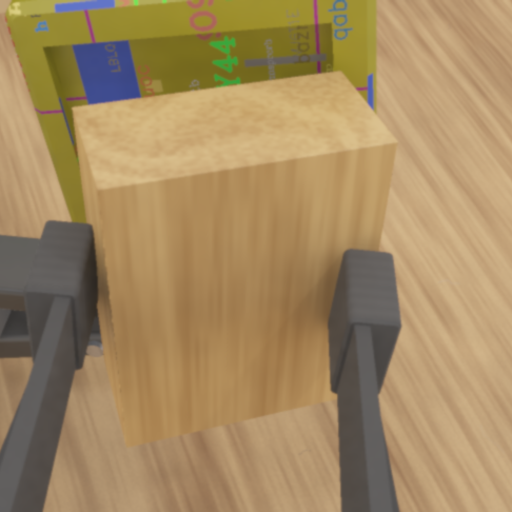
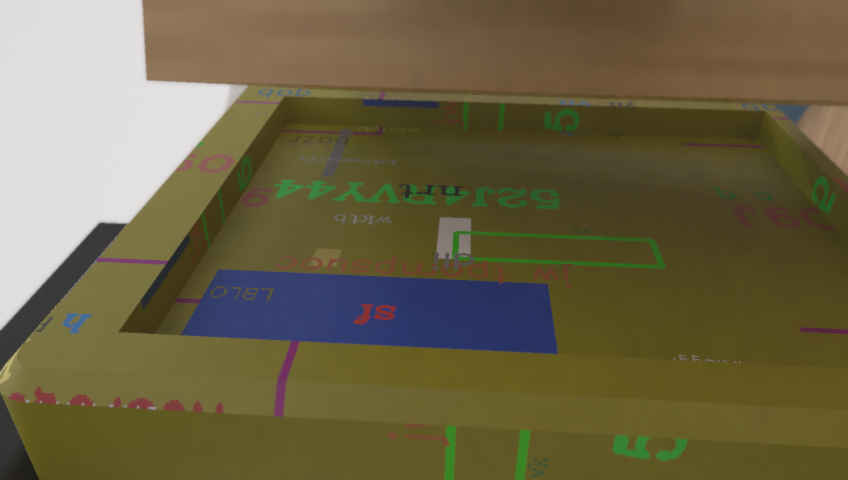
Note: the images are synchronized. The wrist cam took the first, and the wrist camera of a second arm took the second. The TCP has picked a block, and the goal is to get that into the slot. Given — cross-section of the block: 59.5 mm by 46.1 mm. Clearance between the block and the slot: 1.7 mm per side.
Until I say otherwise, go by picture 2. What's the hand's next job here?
Swing the block's rear end 3° right and 20° towards the camera, pivoting on its leading end. Roll it 8° counterclockwise, as seen from its rear end. Shift the block 3.4 mm left. Then slide it straight in.
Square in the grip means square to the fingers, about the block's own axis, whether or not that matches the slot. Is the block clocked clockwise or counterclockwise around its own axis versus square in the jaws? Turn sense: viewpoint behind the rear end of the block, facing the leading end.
Counterclockwise
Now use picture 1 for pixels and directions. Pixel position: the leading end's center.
(211, 228)
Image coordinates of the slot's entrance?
(210, 182)
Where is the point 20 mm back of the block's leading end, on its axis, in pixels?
(243, 298)
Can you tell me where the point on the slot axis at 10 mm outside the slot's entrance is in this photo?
(206, 215)
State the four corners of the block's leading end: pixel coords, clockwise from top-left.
(72, 107), (340, 70), (313, 317), (104, 360)
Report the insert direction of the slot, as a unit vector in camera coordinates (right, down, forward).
[0.05, -0.70, 0.71]
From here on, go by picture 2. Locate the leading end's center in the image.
(579, 96)
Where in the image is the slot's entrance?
(532, 190)
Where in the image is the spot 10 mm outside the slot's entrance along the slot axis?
(542, 94)
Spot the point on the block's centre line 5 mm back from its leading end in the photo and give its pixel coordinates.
(584, 41)
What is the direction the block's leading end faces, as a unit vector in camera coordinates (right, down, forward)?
[-0.03, 0.98, 0.21]
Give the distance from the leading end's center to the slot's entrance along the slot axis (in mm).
9.7 mm
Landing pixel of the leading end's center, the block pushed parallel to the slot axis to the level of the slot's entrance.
(567, 189)
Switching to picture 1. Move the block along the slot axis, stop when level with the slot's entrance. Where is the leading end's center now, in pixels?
(215, 196)
